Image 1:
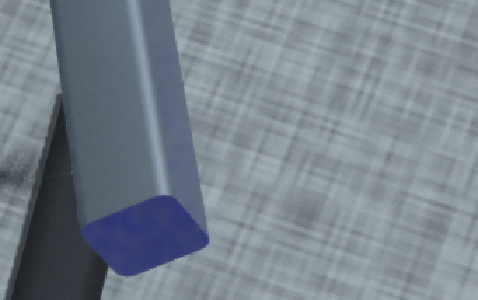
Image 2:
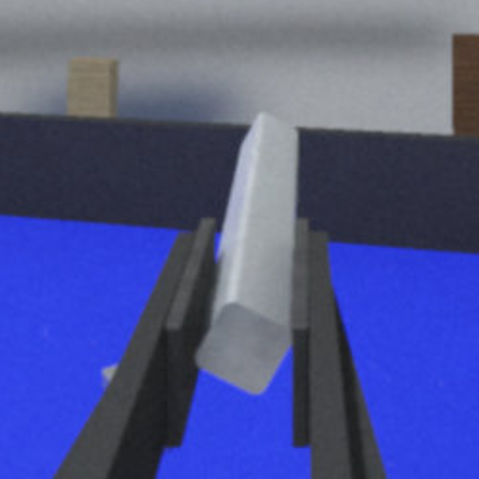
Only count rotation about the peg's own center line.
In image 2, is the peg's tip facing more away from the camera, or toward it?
away

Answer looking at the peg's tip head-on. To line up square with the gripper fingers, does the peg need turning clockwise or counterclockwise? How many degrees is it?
29° clockwise

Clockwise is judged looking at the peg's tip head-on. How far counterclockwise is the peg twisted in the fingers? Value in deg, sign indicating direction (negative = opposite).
29
